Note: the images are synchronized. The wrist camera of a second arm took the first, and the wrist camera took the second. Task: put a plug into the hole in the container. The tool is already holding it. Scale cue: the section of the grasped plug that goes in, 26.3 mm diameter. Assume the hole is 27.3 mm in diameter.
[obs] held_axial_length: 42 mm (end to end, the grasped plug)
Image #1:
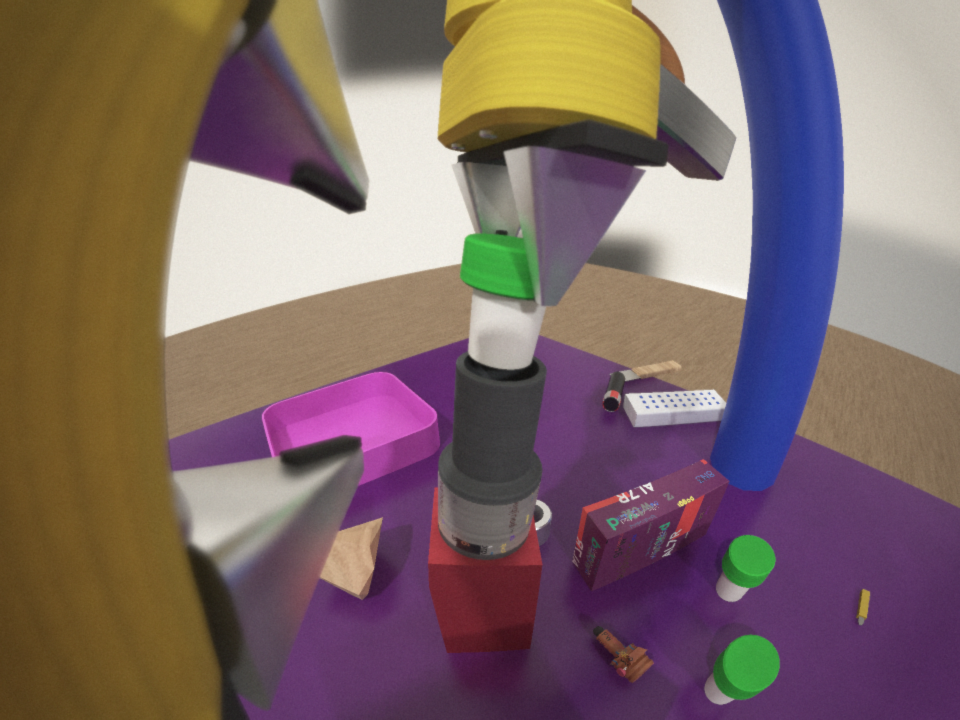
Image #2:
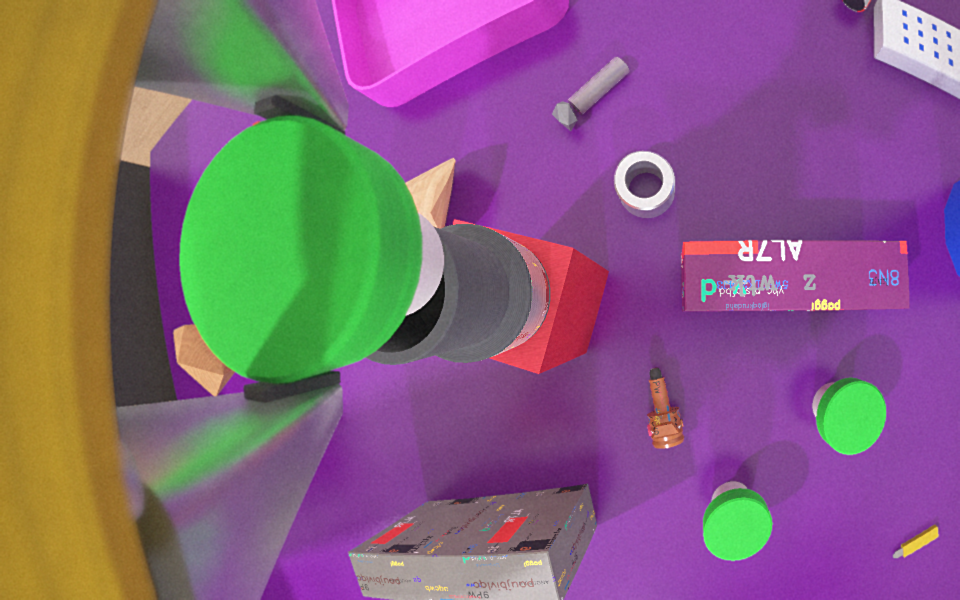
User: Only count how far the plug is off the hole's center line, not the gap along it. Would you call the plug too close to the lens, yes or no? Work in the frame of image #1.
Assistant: No
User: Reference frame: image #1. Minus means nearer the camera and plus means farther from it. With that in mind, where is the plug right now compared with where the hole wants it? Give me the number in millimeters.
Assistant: +6.2 mm
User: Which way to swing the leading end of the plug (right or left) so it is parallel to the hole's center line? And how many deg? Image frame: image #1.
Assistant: Right, 4 degrees
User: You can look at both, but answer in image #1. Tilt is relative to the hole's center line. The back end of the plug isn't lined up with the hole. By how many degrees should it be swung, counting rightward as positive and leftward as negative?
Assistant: -4°
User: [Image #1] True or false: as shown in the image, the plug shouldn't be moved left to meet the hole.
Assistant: True
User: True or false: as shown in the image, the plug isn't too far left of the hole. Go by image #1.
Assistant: False
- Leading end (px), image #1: (500, 354)
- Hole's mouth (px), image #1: (501, 364)
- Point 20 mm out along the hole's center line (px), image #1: (507, 310)
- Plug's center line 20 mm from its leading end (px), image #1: (508, 303)
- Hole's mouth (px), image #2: (387, 290)
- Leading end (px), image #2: (391, 261)
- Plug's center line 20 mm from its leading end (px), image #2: (342, 256)
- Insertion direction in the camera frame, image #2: [0.31, 0.00, 0.95]
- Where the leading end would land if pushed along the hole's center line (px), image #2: (393, 261)
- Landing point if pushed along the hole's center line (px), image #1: (499, 356)
